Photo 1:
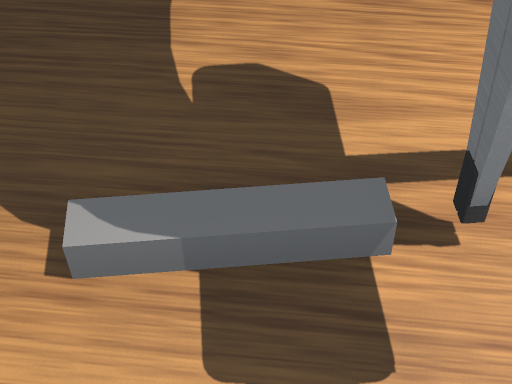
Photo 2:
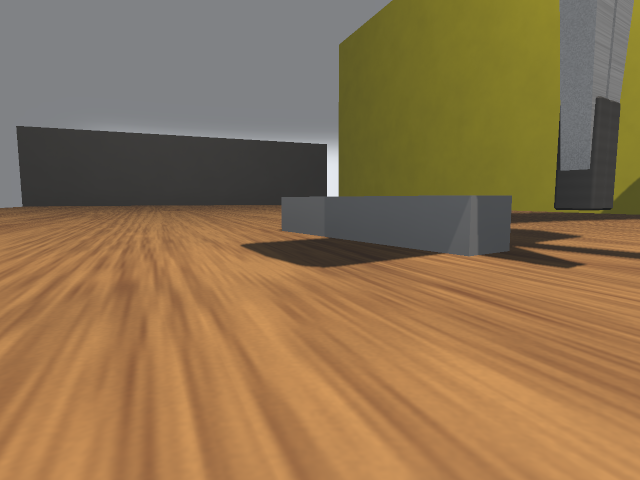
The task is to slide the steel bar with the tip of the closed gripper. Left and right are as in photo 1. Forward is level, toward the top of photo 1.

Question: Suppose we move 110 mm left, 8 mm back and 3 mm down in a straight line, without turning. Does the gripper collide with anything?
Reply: Yes
